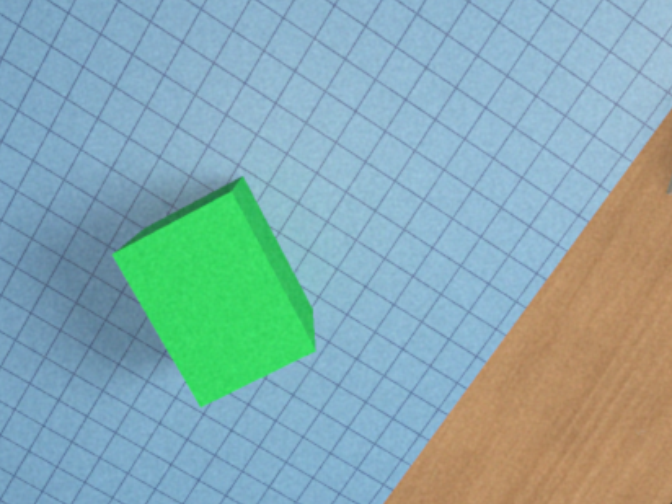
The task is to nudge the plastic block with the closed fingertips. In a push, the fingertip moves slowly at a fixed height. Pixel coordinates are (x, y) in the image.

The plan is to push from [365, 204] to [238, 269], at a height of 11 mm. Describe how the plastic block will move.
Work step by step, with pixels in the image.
In the image, it goes mostly left.
The center of mass is at [223, 284]. Projected to the push's height, it's at [227, 274].
The push's line passes through the center of mass.
Pushing left, through the center of mass, slides it with almost no turn.
Answer: It slides along with almost no turn.
